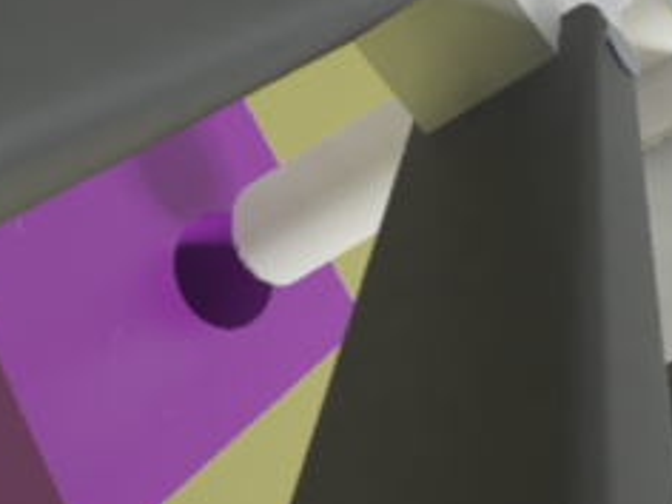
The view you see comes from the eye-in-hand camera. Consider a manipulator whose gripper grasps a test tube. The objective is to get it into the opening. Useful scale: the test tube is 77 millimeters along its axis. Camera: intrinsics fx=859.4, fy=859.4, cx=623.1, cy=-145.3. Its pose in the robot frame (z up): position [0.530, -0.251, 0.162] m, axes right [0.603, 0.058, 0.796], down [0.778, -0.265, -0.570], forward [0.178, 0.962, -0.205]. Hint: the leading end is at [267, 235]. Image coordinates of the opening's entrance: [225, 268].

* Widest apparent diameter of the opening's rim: 120 px
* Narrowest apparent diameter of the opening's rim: 97 px
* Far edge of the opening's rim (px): [264, 242]
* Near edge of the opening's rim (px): [182, 298]
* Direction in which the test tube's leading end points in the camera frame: [-0.84, 0.53, 0.13]
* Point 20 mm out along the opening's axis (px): [329, 199]
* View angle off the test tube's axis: 52°
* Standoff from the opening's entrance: 7.9 mm
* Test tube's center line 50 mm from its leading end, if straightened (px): [546, 47]
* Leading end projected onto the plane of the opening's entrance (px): [227, 262]

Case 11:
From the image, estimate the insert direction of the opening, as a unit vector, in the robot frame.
[0.00, 0.00, -1.00]

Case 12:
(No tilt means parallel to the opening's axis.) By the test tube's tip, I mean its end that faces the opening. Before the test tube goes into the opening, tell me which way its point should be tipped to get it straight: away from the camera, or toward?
Away
